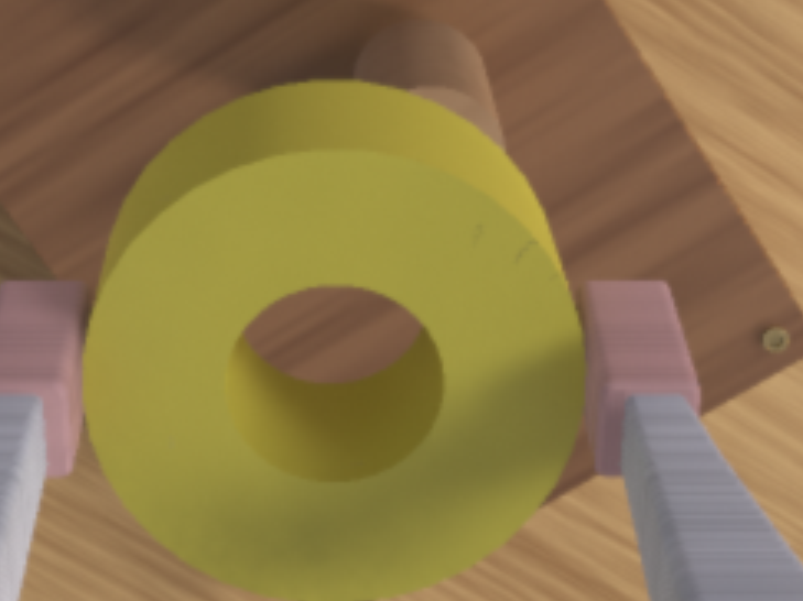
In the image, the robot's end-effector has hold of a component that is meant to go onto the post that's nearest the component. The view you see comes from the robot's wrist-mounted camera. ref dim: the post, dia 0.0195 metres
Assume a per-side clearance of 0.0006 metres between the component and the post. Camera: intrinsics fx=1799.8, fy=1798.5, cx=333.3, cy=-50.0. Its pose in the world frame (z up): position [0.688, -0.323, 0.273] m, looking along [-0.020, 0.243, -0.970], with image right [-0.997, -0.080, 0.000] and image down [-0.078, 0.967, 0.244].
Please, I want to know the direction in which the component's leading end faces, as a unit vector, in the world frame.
[0.02, -0.02, -1.00]

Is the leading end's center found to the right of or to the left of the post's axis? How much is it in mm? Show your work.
Leading end at (331, 294), post at (430, 158)
Gap along the axis ≈ 44.8 mm
Pushed straight on, it lands at (331, 145)
Its miss has a component of 97.6 px to the left
Scale that way ≈ 7.75 px/mm
Offset = 97.6 / 7.75 = 12.6 mm
So: 12.6 mm left

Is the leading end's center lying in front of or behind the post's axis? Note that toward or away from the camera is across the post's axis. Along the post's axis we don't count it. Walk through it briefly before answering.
Leading end at (331, 294), post at (430, 158)
Gap along the axis ≈ 44.8 mm
Pushed straight on, it lands at (331, 145)
Its miss has a component of 20.3 px toward the viewer
Scale that way ≈ 7.3 px/mm
Offset = 20.3 / 7.3 = 2.8 mm
So: In front

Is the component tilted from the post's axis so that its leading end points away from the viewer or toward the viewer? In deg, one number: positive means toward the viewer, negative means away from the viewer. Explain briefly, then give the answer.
Leading end at (331, 294)
10 mm back along its center line: (332, 339)
If it were straight, that would be at (330, 337)
The difference has a component of 2.0 px away from the viewer
At about 9.23 px/mm, that's 2.0 / 9.23 = 0.2 mm
Its rear end leans asin(0.2 / 10) = 1° that way, so its leading end points toward the viewer
So: 1

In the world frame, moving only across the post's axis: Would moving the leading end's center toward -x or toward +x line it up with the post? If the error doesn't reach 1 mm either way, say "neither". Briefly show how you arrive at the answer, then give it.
Move to the right ≈ 12.6 mm, along [-0.99, -0.15, 0.00]
Move away from the viewer ≈ 2.8 mm, along [-0.15, 0.99, 0.00]
x: 12.6 × -0.99 + 2.8 × -0.15 = -12.9 mm
So: -x

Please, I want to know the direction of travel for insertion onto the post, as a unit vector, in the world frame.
[0.00, 0.00, -1.00]

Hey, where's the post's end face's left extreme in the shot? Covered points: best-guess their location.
(355, 163)

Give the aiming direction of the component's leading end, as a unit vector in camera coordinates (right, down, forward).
[-0.02, -0.26, 0.96]

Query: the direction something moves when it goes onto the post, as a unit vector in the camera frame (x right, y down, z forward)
[0.00, -0.24, 0.97]

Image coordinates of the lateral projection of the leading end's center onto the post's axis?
(452, 310)
